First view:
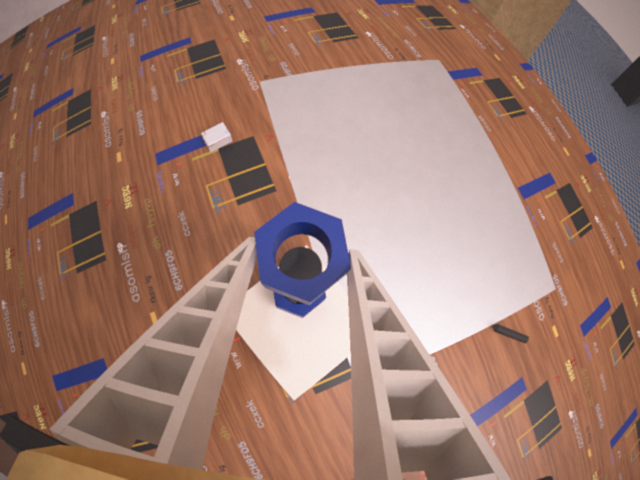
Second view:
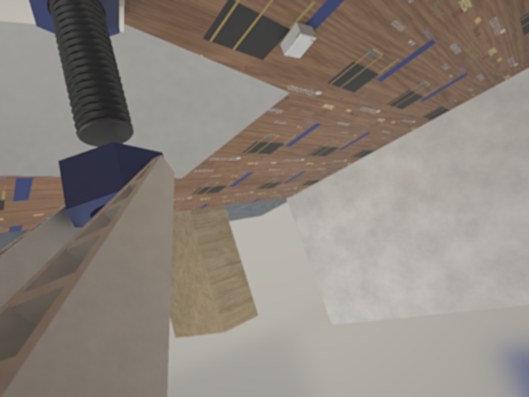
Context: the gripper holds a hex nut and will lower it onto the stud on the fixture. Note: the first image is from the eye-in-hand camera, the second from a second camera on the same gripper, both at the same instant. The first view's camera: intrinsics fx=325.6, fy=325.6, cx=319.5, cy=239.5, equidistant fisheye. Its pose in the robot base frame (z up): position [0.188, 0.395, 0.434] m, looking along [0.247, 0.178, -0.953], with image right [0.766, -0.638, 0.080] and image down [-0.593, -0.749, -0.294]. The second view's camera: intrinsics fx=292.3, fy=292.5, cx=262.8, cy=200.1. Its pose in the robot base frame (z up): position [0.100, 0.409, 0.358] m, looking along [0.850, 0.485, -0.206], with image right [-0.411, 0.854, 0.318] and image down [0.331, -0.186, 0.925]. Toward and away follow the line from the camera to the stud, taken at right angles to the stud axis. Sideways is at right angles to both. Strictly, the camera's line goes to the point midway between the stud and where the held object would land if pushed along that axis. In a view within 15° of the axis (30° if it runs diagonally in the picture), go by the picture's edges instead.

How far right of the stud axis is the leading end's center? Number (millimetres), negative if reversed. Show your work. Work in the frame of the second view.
Leading end at [114, 168], stud at [107, 135]
Gap along the axis ≈ 13.7 mm
Pushed straight on, it lands at [107, 135]
Its miss has a component of 0.1 px right
Scale that way ≈ 2.94 px/mm
Offset = 0.1 / 2.94 = 0.0 mm
Final answer: 0.0

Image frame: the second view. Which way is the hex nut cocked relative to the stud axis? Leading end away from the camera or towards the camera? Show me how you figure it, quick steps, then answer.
Leading end at [114, 168]
10 mm back along its center line: [120, 192]
If it were straight, that would be at [120, 192]
The difference has a component of 0.4 px towards the camera
At about 0.97 px/mm, that's 0.4 / 0.97 = 0.4 mm
Its tail end leans asin(0.4 / 10) = 2° that way, so its leading end points away from the camera
Final answer: away

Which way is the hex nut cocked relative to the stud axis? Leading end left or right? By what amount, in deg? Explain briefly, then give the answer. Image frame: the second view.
Leading end at [114, 168]
10 mm back along its center line: [120, 192]
If it were straight, that would be at [120, 192]
The difference has a component of 0.6 px left
At about 3.06 px/mm, that's 0.6 / 3.06 = 0.2 mm
Its tail end leans asin(0.2 / 10) = 1° that way, so its leading end points right
Final answer: right, 1°
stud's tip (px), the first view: [300, 267]
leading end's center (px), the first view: [301, 259]
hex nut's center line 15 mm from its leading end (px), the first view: [302, 251]
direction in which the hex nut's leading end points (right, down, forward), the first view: [-0.06, 0.25, 0.97]
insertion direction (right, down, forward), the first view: [-0.08, 0.29, 0.95]
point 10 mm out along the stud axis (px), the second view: [112, 158]
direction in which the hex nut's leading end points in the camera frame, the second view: [-0.31, -0.92, 0.25]
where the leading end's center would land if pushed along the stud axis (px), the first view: [300, 266]

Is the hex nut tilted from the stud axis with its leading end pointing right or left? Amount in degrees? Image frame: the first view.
right, 1°

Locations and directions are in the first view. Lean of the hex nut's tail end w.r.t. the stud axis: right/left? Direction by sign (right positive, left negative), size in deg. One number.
-1
